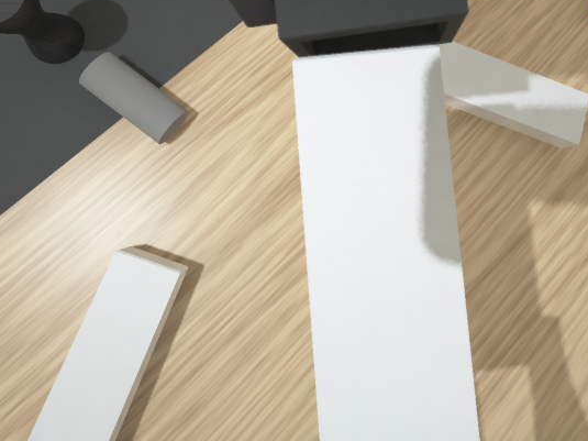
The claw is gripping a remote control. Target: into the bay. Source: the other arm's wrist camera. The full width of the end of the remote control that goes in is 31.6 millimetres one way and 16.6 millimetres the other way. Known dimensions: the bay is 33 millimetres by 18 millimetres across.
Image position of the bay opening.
[374, 41]
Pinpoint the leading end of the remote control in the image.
[365, 58]
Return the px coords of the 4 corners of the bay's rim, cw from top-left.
[299, 42], [449, 21], [440, 41], [314, 58]
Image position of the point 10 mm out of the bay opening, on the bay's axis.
[379, 82]
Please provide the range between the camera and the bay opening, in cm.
10.3 cm
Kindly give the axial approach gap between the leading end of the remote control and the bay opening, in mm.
4 mm
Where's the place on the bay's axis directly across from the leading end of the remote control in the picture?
[376, 59]
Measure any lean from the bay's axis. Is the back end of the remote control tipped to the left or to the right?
left
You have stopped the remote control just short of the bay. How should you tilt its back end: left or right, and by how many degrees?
Right, 2°
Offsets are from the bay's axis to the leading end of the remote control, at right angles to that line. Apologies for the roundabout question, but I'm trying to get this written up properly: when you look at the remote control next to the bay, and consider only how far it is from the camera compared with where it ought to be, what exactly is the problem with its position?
It's too close to the camera
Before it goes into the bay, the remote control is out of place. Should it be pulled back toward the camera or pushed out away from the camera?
Pushed out
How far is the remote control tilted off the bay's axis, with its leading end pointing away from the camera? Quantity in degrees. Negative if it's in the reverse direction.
0
